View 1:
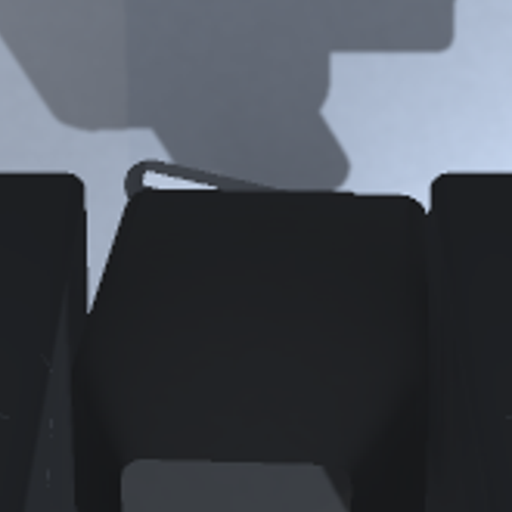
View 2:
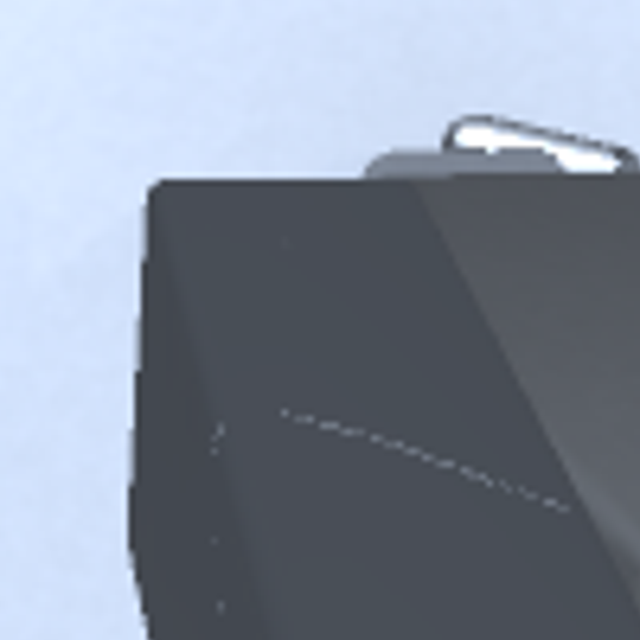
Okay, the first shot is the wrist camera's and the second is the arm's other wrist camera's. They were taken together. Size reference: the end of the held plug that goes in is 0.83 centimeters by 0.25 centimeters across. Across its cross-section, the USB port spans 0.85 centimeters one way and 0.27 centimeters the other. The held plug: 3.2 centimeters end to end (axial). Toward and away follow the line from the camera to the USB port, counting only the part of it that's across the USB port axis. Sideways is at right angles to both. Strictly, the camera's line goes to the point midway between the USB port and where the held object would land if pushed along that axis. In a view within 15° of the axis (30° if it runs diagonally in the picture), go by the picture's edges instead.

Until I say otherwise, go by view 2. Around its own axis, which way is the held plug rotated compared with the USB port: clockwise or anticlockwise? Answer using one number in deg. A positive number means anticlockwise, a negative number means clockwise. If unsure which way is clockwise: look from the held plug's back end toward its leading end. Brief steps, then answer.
Across its leading end, its midline runs from [360, 178] to [559, 172]
Matched to the USB port, that would run from [365, 155] to [554, 194]
So it's rolled about 14° anticlockwise
Answer: +14
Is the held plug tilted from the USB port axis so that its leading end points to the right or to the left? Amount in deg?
left, 3°
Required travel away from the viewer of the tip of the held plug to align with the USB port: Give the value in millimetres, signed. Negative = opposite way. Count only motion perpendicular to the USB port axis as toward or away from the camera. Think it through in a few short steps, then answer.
View 2: leading end at [459, 175], USB port at [542, 160]
View 1: leading end at [284, 211], USB port at [208, 198]
Let g be the gap along the axis, d the offset away from view 2's camera, and s the offset to the right in view 2
s ≈ -3.1 mm
In view 2 it looks -1.1 mm out along the axis: 0.49 g + 0.87 d + 0.02 s = -1.1
In view 1 it looks 0.4 mm out along the axis: 0.37 g - 0.76 d + 0.54 s = 0.4
Solving: g = 1.5 mm, d = -2.0 mm
Answer: +2.0
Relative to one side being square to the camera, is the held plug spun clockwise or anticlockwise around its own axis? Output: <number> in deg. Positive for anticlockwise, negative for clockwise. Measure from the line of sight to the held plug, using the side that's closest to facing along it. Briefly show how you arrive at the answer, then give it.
Across its leading end, its midline runs from [360, 178] to [559, 172]
Square to the camera, that would run from [374, 230] to [546, 119]
So it's rolled about 35° clockwise
Answer: -35
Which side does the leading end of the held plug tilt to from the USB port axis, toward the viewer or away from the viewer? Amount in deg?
toward, 3°
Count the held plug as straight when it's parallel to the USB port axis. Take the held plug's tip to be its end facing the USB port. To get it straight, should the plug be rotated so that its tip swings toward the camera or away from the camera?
Away from the camera
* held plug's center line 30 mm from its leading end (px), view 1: [239, 496]
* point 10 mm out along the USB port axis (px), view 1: [204, 279]
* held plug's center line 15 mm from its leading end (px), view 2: [586, 357]
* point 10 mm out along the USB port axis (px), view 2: [612, 272]
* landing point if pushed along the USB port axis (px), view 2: [450, 159]
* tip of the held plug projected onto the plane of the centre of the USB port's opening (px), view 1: [284, 199]
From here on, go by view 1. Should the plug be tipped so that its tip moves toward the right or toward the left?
Its tip should move toward the left.
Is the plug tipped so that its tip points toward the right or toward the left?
Its tip points toward the right.
